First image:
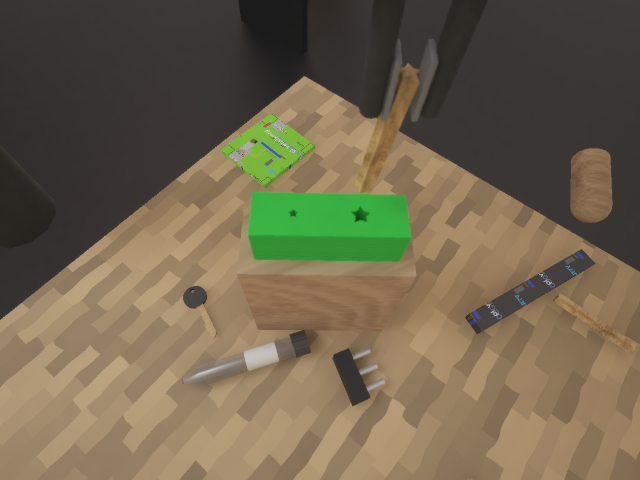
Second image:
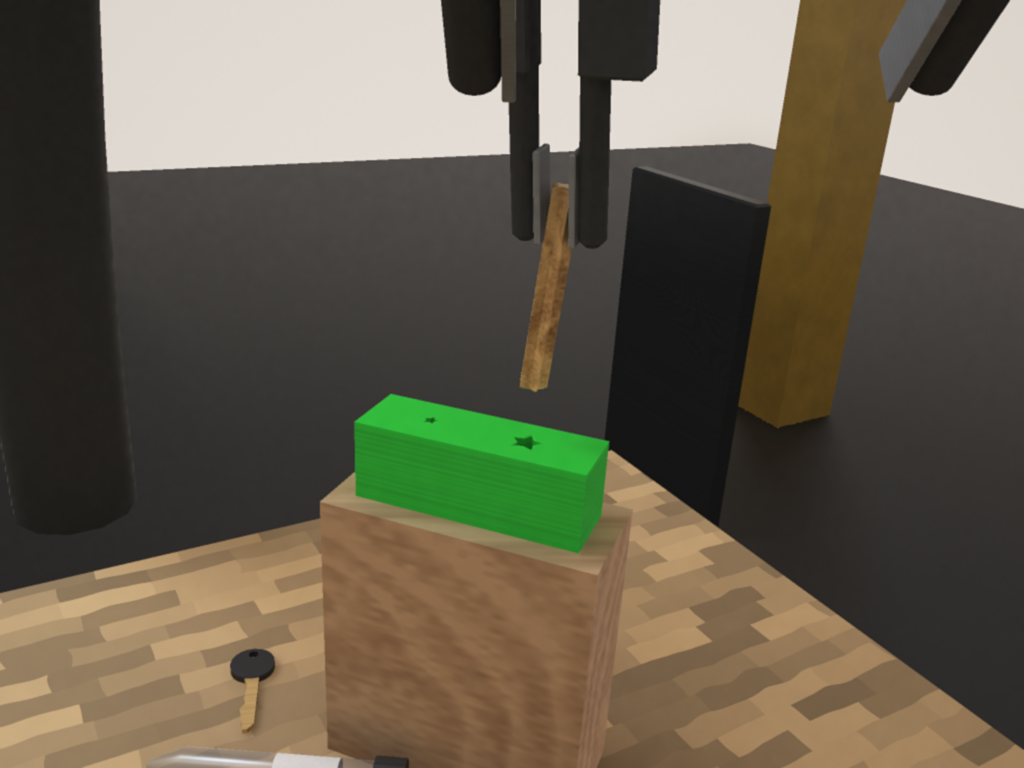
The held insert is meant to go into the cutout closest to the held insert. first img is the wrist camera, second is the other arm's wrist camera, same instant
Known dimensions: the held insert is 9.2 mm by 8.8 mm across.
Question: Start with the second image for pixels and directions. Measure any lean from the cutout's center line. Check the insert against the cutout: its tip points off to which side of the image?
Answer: Left

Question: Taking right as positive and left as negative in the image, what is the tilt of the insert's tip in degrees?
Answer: -5°

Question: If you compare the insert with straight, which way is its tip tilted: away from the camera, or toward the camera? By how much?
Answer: Away from the camera, 2 degrees

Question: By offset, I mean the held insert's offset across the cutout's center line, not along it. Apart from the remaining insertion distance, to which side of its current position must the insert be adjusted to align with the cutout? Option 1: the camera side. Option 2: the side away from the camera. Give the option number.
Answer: 1

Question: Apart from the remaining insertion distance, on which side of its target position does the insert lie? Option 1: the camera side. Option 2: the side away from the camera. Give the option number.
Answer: 2
